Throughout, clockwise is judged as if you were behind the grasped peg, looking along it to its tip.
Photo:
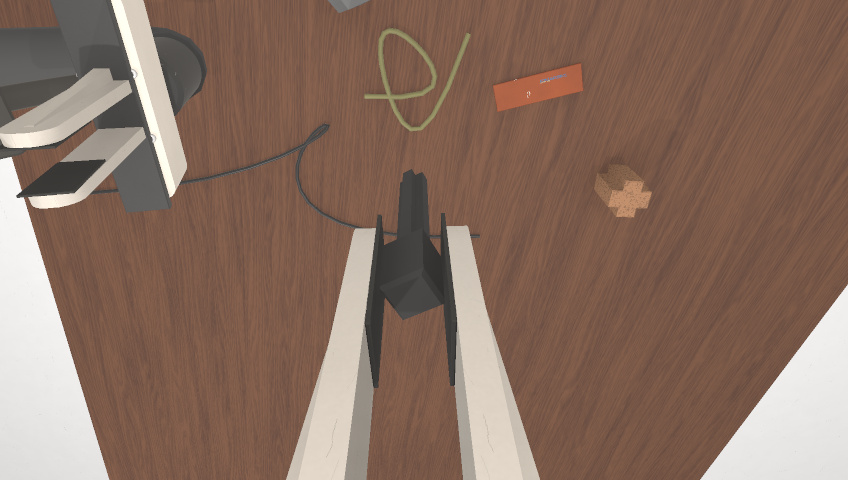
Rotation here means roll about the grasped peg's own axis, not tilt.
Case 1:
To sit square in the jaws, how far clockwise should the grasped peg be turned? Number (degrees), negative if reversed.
27

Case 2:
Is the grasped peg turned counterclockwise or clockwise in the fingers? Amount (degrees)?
Counterclockwise, 27 degrees
